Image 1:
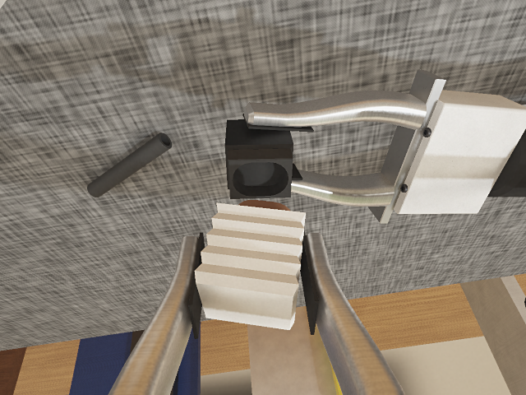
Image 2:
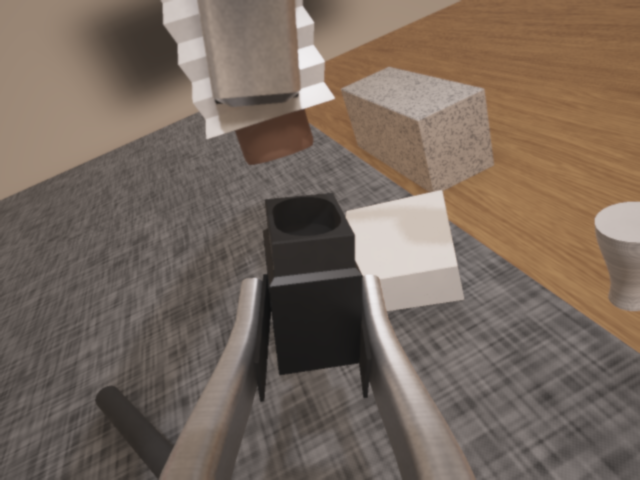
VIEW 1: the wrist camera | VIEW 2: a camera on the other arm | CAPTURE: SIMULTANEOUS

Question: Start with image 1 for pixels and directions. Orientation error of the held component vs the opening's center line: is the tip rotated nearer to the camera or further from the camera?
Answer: nearer
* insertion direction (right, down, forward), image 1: [-0.05, -0.56, 0.82]

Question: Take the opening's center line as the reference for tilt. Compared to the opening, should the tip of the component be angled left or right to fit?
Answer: Left.
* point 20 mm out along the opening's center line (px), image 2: (301, 139)
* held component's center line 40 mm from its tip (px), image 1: (246, 306)
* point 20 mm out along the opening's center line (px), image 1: (262, 206)
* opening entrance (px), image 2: (305, 214)

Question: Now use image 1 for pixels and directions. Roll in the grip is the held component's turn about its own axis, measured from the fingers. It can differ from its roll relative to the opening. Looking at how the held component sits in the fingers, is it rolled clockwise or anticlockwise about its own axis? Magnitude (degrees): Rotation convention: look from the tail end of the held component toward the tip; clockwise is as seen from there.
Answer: anticlockwise, 1.2 deg
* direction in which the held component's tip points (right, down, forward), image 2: [0.29, 0.91, 0.30]
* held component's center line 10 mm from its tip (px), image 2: (266, 111)
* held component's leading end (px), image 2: (280, 152)
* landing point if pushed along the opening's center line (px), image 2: (285, 217)
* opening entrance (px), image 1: (260, 179)
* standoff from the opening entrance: 17 mm
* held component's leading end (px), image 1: (264, 213)

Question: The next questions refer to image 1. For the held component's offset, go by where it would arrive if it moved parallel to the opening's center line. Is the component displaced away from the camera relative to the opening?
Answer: Yes

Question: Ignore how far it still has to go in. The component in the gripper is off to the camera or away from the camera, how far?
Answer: Away from the camera, 6 mm.
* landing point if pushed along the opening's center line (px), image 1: (262, 190)
